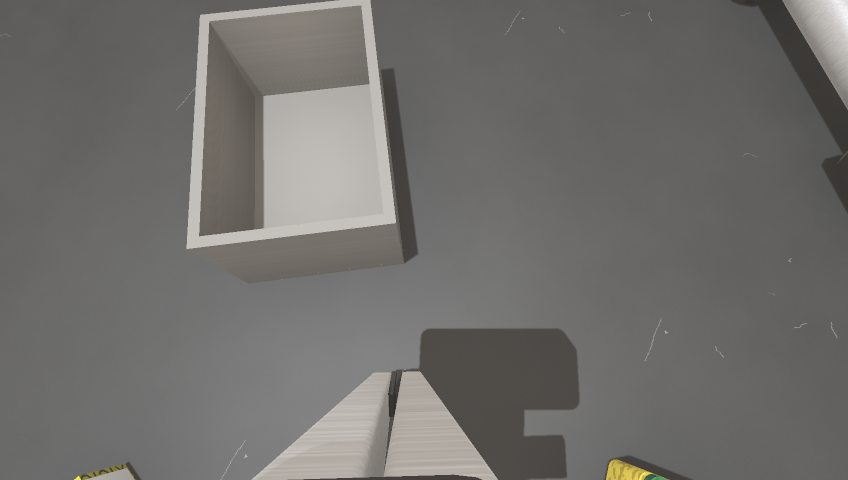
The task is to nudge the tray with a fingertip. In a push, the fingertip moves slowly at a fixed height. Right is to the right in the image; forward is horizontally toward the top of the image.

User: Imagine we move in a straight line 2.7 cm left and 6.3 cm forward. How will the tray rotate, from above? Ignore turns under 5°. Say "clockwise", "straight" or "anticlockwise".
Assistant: straight

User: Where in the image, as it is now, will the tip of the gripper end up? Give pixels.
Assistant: (330, 209)

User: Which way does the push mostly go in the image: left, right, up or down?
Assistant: up

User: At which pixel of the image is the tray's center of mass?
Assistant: (310, 151)

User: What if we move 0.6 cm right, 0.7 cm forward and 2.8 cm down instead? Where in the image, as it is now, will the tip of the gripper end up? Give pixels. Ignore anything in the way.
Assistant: (416, 364)

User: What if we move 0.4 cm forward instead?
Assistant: (397, 369)
